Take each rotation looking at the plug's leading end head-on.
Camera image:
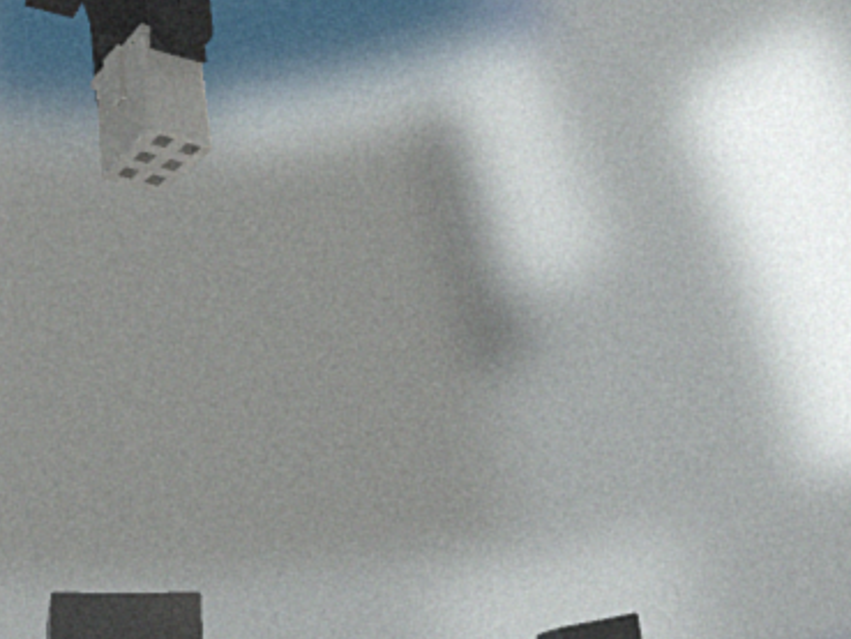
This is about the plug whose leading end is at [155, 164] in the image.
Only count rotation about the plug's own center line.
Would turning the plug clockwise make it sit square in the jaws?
no
